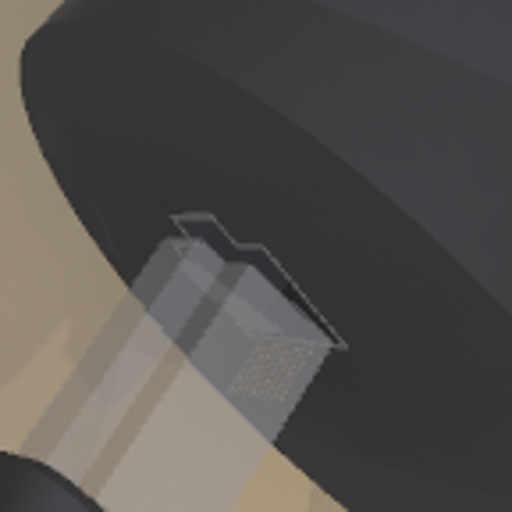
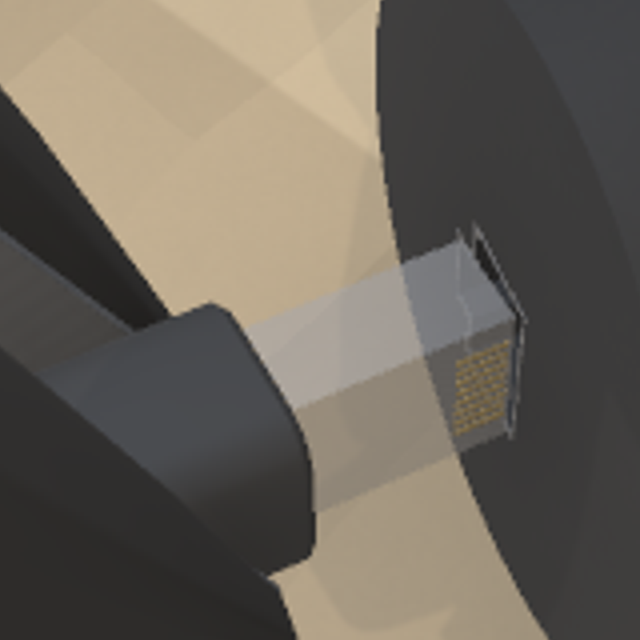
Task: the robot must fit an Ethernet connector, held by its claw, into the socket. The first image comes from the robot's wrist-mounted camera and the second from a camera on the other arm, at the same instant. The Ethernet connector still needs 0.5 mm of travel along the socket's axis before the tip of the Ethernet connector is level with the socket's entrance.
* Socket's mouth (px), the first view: [255, 292]
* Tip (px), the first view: [249, 298]
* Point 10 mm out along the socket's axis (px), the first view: [144, 429]
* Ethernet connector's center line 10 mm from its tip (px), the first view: [151, 450]
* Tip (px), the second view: [487, 337]
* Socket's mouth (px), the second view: [494, 334]
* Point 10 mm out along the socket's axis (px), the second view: [342, 382]
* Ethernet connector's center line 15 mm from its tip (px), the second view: [267, 429]
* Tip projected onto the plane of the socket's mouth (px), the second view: [494, 334]
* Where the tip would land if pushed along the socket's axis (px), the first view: [255, 292]
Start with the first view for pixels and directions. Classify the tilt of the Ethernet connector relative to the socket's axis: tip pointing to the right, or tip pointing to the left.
Left
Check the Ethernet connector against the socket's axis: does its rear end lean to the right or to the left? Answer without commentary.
Right
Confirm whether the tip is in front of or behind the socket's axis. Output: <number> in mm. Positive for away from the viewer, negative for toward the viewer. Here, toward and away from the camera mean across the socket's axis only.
0
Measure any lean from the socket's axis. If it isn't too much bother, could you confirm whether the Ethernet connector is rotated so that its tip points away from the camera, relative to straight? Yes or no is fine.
No
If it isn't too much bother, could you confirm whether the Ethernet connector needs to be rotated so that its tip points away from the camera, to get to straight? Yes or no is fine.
Yes
